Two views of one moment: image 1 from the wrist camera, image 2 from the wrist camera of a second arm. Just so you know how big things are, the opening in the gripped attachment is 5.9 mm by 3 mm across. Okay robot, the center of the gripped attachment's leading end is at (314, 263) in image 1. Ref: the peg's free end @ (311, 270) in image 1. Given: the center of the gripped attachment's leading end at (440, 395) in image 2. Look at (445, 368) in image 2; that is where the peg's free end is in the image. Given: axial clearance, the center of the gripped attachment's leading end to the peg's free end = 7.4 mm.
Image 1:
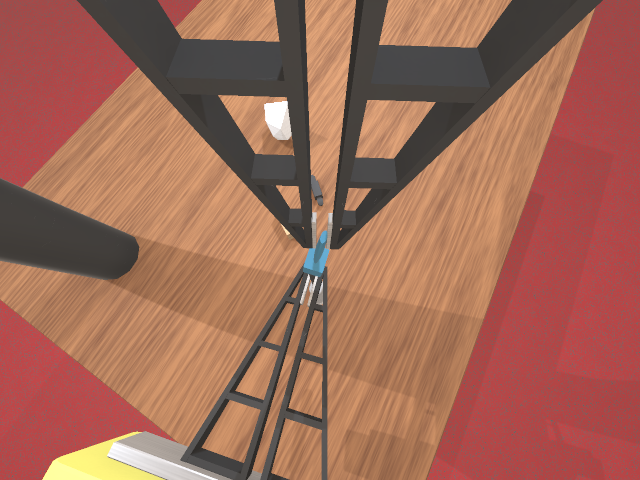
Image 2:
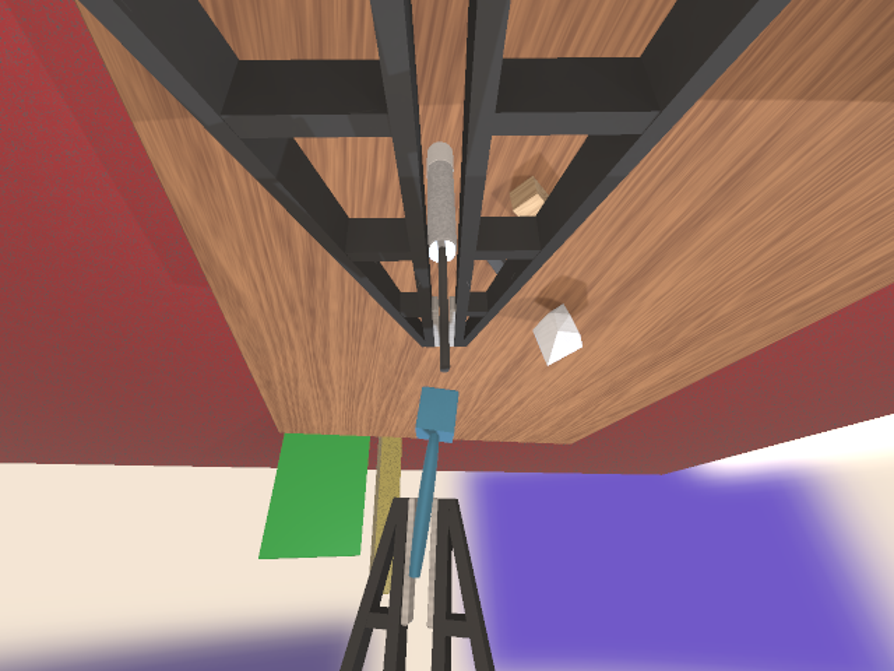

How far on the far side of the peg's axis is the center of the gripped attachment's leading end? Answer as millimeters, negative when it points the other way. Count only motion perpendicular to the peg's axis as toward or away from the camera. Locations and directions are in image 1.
+2
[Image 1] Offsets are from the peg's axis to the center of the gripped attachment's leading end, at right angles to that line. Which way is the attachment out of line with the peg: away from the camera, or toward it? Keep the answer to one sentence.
It is out of line away from the camera.
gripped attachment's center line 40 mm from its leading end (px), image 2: (418, 551)
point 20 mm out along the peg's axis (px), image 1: (309, 260)
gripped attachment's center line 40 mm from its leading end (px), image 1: (322, 240)
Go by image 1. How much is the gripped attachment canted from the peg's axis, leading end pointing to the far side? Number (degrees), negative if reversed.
+5
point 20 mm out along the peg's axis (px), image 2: (446, 436)
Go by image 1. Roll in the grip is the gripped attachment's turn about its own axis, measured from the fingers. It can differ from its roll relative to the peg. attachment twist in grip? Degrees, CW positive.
+15°
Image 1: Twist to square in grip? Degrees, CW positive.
-15°
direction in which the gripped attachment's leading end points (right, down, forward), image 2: [0.13, -0.87, 0.47]
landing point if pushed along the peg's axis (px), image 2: (439, 372)
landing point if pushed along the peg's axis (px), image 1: (315, 267)
